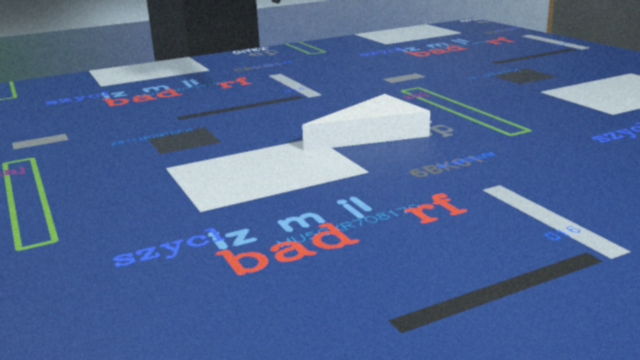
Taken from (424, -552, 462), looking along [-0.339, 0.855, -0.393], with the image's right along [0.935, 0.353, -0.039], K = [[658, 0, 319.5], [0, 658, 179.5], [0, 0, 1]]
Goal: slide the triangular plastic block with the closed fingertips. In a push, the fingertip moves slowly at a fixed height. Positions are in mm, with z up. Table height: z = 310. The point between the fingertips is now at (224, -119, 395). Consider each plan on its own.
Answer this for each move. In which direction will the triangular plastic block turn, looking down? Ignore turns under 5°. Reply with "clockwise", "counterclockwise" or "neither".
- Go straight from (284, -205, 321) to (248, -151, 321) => clockwise
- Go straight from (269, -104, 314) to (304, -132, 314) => clockwise
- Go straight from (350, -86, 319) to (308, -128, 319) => neither
